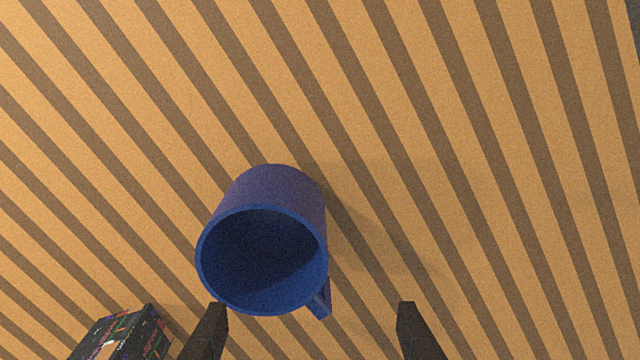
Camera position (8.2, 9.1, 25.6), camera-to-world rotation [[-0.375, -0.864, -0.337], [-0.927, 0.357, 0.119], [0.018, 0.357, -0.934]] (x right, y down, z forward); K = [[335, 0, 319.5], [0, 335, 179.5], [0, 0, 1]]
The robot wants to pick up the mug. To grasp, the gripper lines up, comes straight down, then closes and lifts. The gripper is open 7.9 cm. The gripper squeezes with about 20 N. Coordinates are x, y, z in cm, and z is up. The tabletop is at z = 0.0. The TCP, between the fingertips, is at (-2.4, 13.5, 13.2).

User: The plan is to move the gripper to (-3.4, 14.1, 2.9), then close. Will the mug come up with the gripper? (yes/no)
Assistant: yes
